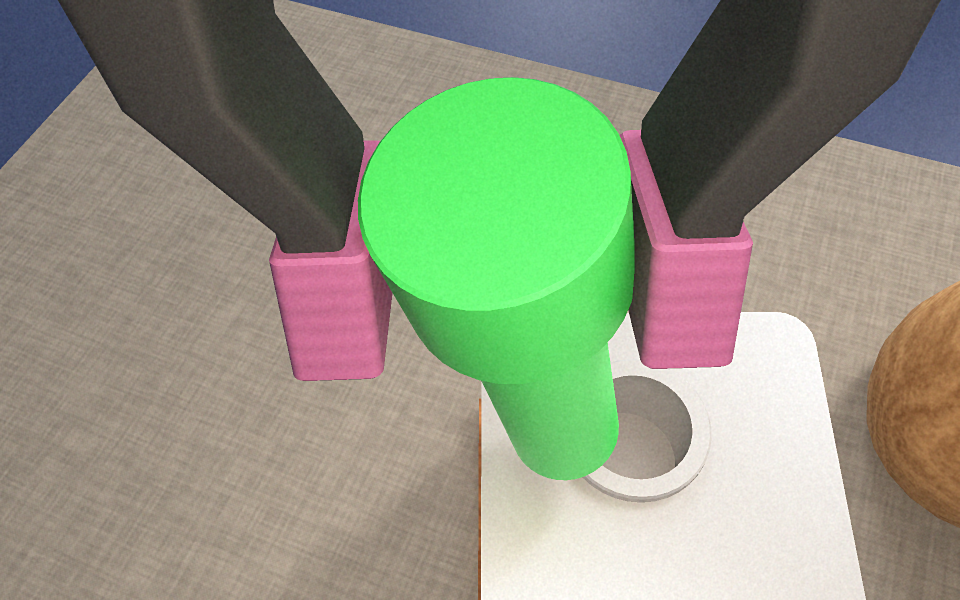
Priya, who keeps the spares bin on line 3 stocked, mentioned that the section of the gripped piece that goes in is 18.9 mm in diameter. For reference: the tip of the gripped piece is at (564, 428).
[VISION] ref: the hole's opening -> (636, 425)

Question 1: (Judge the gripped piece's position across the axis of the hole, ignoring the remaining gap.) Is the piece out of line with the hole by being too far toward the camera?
Yes
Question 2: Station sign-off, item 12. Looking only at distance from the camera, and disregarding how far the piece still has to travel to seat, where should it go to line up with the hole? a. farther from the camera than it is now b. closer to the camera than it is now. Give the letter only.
a
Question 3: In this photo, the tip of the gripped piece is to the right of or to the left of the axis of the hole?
left
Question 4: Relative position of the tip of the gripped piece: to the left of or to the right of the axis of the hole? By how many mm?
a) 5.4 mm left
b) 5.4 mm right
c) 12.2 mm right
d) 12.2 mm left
d
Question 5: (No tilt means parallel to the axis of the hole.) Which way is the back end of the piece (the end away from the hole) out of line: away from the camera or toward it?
Toward it
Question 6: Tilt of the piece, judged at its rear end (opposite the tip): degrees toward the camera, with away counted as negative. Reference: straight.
4°
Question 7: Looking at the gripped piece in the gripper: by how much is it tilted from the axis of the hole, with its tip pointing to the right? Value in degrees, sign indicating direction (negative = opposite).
8
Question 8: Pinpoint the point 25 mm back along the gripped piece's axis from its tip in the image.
(548, 376)
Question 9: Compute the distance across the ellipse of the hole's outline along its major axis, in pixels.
112
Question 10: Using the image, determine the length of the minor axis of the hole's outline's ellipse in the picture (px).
101
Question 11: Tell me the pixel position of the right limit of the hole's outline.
(691, 440)
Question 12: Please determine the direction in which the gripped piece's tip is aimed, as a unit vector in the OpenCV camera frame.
[0.19, 0.44, 0.88]
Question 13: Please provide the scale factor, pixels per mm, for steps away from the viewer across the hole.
5.0
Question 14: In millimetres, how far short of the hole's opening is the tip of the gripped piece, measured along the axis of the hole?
7.2 mm
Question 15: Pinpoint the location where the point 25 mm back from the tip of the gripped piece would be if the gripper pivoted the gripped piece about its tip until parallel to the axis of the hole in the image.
(574, 370)
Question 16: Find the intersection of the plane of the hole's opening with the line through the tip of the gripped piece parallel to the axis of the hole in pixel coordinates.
(562, 442)
